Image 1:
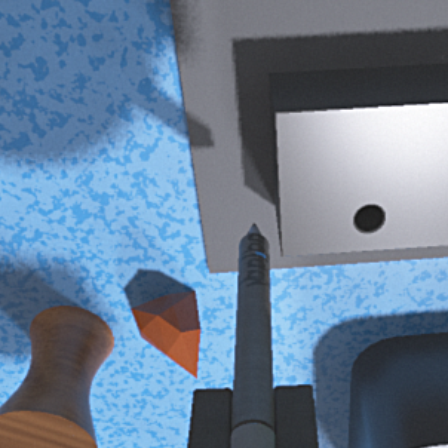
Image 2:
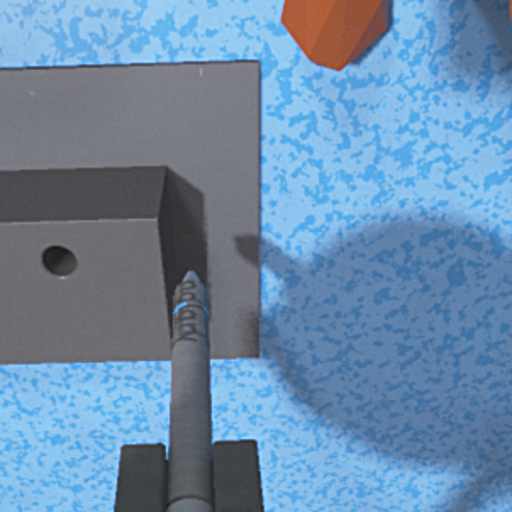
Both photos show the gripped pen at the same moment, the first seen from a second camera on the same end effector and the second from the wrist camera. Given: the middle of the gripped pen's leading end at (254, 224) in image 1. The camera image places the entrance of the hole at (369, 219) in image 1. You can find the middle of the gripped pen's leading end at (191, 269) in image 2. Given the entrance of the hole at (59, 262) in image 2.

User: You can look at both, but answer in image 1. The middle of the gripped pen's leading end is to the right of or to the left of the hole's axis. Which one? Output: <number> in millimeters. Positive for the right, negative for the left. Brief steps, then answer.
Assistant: Leading end at (254, 224), hole at (369, 219)
Gap along the axis ≈ 2.2 mm
Pushed straight in, it lands at (254, 220)
Its miss has a component of 113.1 px to the left
Scale that way ≈ 3.25 px/mm
Offset = 113.1 / 3.25 = 34.8 mm
Answer: -34.8
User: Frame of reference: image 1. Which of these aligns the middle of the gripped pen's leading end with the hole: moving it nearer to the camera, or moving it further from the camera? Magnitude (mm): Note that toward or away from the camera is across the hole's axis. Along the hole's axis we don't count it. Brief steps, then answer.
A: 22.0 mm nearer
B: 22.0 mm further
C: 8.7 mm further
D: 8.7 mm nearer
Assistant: Image 1: leading end at (254, 224), hole at (369, 219)
Image 2: leading end at (191, 269), hole at (59, 262)
Let g be the gap along the axis, d the offset away from image 1's camera, and s the offset to the right in image 1
s ≈ -34.8 mm
In image 1 it looks -11.5 mm out along the axis: 0.52 g + 0.84 d + 0.15 s = -11.5
In image 2 it looks -11.6 mm out along the axis: 0.54 g - 0.66 d + 0.53 s = -11.6
Solving: g = 2.0 mm, d = -8.7 mm
Answer: C
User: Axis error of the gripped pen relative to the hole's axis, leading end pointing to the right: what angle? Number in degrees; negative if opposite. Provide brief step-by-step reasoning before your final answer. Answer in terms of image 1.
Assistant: Leading end at (254, 224)
50 mm back along its center line: (253, 328)
If it were straight, that would be at (261, 328)
The difference has a component of 7.5 px to the left
At about 4.13 px/mm, that's 7.5 / 4.13 = 1.8 mm
Its back end leans asin(1.8 / 50) = 2° that way, so its leading end points to the right
Answer: 2
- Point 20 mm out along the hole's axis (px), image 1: (382, 253)
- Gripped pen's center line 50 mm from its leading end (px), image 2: (190, 389)
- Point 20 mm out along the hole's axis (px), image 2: (44, 303)
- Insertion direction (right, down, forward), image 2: [-0.01, -0.67, 0.74]
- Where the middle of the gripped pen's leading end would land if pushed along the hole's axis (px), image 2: (191, 265)
